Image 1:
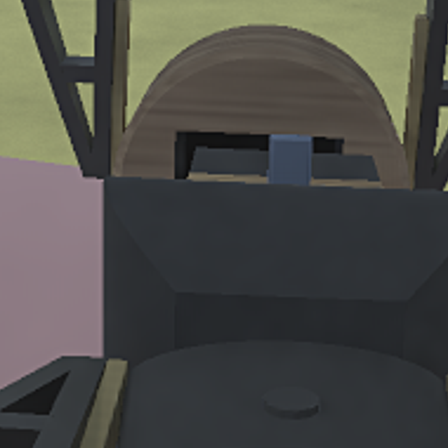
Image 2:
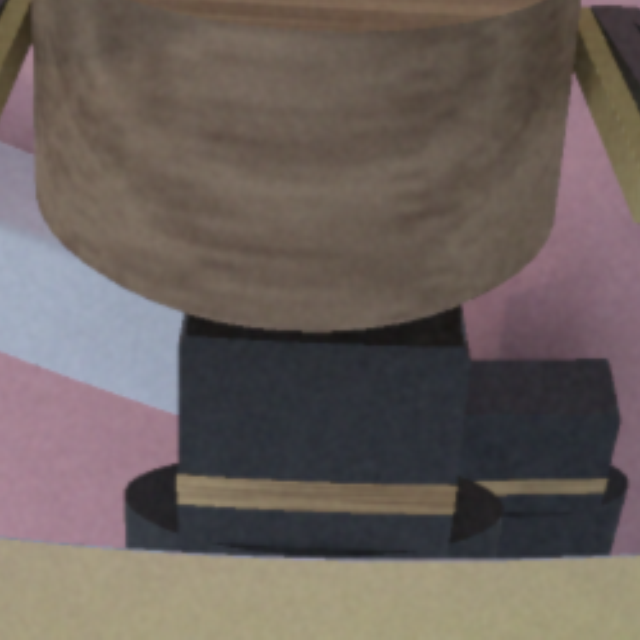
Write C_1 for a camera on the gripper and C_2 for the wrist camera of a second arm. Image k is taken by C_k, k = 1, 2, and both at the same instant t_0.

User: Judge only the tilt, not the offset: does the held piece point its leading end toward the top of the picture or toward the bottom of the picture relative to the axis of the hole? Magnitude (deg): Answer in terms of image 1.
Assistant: 0°

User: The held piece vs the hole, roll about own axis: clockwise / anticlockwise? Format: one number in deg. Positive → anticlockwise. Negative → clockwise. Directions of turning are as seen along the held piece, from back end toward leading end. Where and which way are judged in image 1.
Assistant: 0

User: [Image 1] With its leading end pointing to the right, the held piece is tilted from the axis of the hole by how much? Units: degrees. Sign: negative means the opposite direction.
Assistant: 0
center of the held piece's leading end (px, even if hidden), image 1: (282, 194)
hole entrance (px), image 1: (257, 177)
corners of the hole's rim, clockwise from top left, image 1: (175, 130), (344, 138), (338, 224), (173, 216)
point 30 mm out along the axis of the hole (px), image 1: (253, 234)
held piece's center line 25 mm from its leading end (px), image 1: (283, 245)
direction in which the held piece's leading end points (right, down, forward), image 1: [-0.08, -0.23, 0.97]
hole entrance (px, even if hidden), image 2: (288, 213)
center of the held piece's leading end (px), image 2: (325, 304)
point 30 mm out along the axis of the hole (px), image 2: (276, 466)
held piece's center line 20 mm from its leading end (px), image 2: (316, 466)
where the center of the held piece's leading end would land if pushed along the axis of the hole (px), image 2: (330, 216)
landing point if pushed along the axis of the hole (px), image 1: (282, 177)

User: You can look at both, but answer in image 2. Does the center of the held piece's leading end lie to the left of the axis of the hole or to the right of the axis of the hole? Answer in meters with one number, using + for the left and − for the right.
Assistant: -0.0038

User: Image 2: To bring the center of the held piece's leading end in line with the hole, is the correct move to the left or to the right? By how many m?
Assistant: 0.0038 m left
